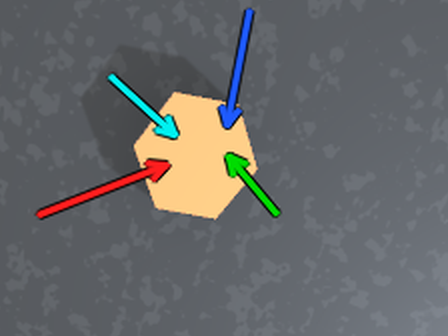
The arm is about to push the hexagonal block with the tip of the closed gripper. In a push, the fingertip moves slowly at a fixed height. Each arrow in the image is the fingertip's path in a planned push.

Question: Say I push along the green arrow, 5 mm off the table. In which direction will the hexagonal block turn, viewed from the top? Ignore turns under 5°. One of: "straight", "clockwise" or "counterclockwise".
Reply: counterclockwise
